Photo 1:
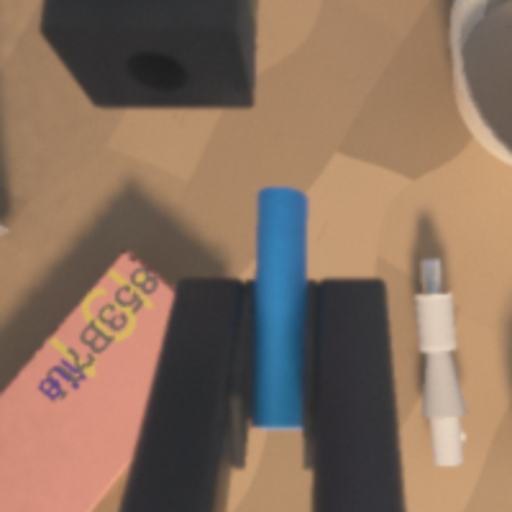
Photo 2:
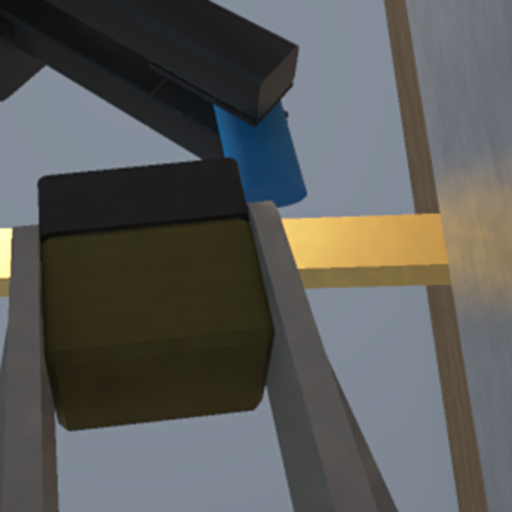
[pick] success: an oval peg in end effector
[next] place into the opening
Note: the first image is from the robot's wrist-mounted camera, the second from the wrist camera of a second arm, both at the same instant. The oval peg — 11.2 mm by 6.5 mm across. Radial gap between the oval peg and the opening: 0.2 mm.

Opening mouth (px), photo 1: x=158, y=72
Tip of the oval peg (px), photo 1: x=283, y=197
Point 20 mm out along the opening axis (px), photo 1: x=145, y=247
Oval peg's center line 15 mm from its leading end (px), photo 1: x=280, y=313
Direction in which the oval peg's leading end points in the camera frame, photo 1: [0.00, -0.94, 0.34]
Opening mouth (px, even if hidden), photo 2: x=139, y=212
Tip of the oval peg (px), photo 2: x=271, y=196
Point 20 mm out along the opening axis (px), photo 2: x=124, y=97
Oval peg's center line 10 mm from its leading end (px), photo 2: x=257, y=144
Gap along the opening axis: 9.4 mm
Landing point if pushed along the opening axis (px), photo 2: x=284, y=250
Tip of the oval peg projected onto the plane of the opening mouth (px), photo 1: x=284, y=129
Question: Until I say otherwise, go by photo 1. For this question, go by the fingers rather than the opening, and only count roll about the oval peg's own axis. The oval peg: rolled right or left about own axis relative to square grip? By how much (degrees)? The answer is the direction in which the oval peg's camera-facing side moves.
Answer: 6° left
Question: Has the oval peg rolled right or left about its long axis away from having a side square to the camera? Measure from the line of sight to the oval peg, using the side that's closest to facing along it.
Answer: Left
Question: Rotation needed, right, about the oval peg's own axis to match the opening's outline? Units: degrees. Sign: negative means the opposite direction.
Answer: 6
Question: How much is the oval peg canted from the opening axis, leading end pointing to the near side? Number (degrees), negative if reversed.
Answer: 0
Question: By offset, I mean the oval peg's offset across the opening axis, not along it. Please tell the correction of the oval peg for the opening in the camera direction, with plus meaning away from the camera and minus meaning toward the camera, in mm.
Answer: -18.8 mm
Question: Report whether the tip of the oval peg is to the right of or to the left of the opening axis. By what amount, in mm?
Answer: 15.8 mm right
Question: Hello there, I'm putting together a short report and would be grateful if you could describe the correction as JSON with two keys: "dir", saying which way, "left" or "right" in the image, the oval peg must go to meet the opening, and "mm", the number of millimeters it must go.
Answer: {"dir": "left", "mm": 15.8}
